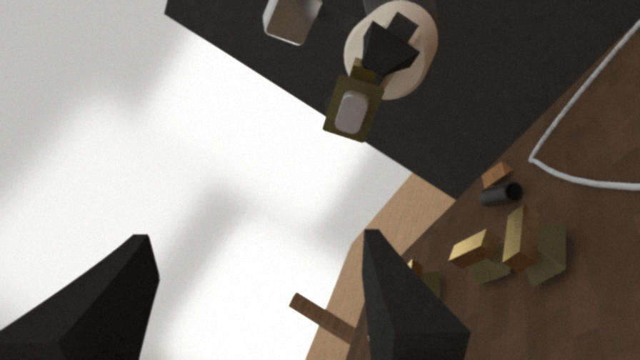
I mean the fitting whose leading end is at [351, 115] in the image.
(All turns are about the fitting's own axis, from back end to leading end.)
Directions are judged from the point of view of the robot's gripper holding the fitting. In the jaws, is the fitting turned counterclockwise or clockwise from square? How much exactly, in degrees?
12° clockwise

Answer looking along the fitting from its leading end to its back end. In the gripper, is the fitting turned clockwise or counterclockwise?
counterclockwise
